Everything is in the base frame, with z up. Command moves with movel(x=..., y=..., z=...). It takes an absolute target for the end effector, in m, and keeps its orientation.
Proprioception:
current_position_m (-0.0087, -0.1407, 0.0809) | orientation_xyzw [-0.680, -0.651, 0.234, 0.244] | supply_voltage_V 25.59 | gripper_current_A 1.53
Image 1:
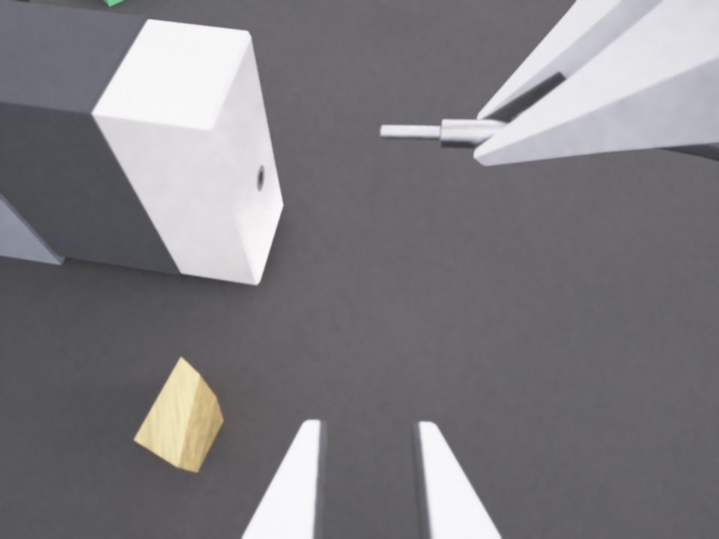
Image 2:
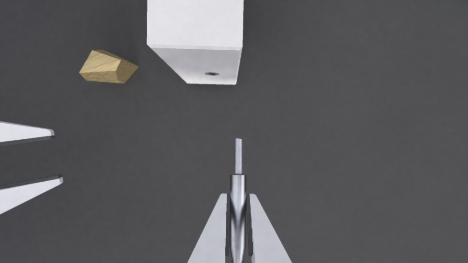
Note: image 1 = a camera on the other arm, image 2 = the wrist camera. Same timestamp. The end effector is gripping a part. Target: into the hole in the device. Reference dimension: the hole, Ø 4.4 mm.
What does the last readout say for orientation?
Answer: [-0.680, -0.651, 0.234, 0.244]
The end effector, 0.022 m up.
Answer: movel(x=-0.0087, y=-0.1407, z=0.1029)
